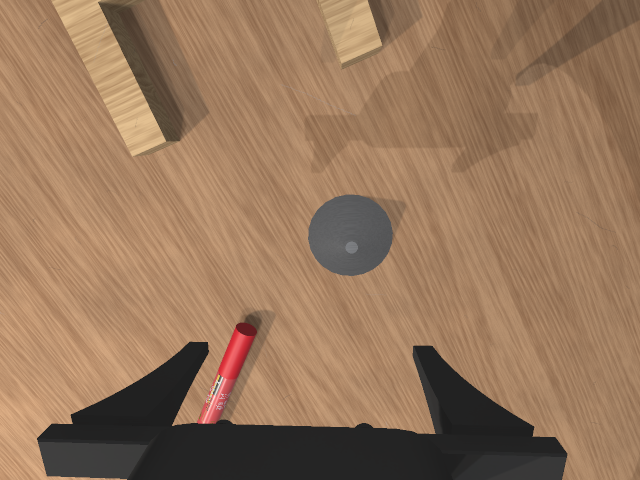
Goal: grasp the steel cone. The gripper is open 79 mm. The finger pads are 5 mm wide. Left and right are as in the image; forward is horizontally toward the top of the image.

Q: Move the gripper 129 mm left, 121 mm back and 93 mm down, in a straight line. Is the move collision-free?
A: Yes.
